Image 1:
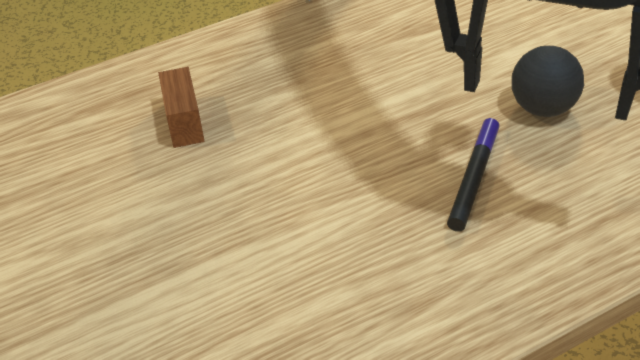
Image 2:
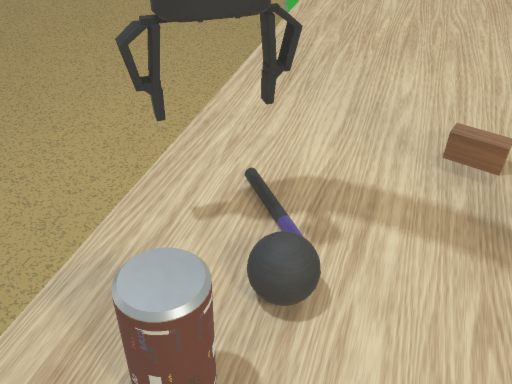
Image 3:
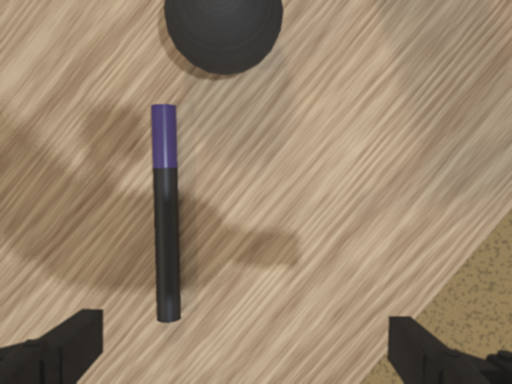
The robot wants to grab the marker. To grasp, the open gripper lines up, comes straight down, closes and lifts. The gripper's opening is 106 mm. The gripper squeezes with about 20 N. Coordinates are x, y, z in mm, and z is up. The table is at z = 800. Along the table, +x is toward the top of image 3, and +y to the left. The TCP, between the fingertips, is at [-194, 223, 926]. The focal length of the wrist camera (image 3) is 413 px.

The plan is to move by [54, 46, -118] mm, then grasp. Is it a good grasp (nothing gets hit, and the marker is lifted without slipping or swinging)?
Yes

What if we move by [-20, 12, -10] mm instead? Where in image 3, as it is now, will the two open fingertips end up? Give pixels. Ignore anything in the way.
[84, 370] and [348, 376]

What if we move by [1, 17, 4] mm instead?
[53, 333] and [344, 340]

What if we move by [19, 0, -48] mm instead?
[139, 255] and [357, 259]

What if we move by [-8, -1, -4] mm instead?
[109, 345] and [385, 352]

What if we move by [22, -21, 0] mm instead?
[158, 272] and [445, 279]

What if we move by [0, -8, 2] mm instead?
[123, 333] and [412, 339]
